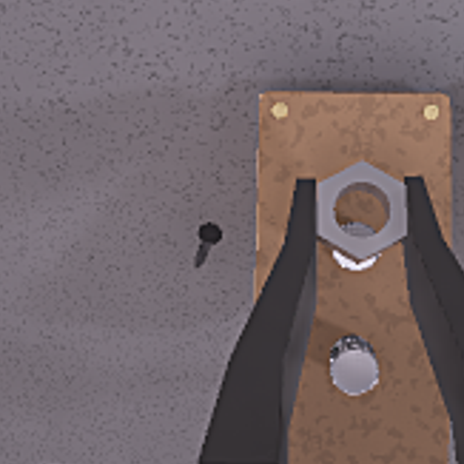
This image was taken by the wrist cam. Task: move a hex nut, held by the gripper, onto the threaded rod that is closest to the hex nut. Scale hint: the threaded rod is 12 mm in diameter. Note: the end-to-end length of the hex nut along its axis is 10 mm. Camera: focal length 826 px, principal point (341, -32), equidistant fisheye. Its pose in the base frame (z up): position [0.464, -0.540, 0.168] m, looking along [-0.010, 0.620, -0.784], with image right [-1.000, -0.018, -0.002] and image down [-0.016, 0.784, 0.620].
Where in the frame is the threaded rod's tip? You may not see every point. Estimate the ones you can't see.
(356, 246)

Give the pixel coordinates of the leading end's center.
(358, 217)

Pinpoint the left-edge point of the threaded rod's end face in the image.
(332, 246)

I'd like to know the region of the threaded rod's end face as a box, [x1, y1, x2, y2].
[332, 223, 380, 270]

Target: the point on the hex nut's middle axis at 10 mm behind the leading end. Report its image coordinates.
(362, 209)

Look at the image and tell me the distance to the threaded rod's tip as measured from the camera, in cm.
20.1 cm

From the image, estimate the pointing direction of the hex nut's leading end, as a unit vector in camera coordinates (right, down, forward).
[-0.05, 0.45, 0.89]

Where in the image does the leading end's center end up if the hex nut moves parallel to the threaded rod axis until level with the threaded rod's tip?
(357, 217)

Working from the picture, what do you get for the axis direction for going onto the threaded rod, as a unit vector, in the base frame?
[0.00, 0.83, -0.56]

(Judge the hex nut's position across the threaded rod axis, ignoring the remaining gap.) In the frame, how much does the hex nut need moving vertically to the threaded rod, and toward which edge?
7 mm, toward the bottom edge

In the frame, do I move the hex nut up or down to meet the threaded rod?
down

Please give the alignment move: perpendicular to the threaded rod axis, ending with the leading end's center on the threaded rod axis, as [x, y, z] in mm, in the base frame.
[0.1, 3.9, 5.8]

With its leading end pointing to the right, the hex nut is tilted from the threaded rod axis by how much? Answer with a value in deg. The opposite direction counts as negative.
-2

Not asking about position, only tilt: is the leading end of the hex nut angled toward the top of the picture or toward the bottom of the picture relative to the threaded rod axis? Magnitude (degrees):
down, 9°

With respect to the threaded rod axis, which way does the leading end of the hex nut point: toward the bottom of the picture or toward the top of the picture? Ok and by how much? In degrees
down, 9°

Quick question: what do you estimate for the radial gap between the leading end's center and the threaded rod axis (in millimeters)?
7 mm
